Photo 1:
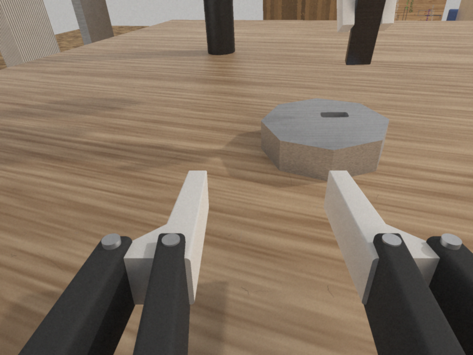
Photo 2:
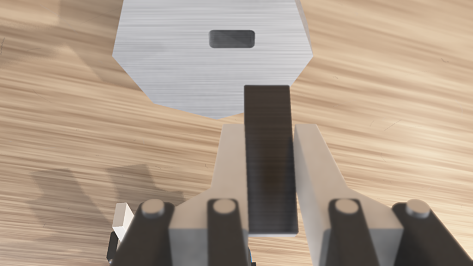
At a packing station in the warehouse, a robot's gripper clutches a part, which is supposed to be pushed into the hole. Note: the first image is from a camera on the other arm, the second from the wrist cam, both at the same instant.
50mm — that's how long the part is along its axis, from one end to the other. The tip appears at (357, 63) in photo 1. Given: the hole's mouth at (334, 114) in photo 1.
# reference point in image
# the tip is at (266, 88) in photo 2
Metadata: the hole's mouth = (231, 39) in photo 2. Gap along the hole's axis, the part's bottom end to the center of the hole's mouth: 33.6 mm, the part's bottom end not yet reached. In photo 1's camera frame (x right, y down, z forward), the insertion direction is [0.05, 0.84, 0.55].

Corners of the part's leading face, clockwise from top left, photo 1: (345, 61), (367, 61), (369, 64), (346, 65)
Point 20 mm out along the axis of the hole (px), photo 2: (231, 73)
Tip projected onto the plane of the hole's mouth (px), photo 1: (350, 111)
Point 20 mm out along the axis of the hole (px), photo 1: (337, 86)
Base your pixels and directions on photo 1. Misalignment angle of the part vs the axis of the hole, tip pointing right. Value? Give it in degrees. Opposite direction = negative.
-3
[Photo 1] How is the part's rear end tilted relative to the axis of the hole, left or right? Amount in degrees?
Right, 3°
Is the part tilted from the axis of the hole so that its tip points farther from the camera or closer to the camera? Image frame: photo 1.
Farther
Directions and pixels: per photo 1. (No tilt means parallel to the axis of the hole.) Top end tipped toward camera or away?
toward
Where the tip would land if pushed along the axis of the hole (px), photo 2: (262, 27)
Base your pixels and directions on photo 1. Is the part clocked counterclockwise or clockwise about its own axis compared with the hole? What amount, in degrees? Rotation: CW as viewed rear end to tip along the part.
0°
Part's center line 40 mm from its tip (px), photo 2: (270, 202)
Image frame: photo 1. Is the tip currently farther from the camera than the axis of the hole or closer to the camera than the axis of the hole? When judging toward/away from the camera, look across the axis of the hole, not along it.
Farther
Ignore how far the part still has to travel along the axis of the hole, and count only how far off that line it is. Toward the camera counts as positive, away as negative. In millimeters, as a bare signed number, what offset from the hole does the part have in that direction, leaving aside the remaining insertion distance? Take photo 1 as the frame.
-8.6
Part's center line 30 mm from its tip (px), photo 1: (367, 15)
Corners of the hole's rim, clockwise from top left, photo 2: (208, 29), (255, 29), (254, 48), (209, 48)
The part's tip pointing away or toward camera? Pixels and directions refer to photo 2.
toward
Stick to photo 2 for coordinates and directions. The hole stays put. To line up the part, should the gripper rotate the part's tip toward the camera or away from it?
Rotate the tip 14° away from the camera.
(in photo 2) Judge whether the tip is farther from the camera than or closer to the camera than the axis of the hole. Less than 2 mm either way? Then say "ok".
Closer
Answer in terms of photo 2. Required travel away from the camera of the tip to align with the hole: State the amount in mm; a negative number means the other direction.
5.6
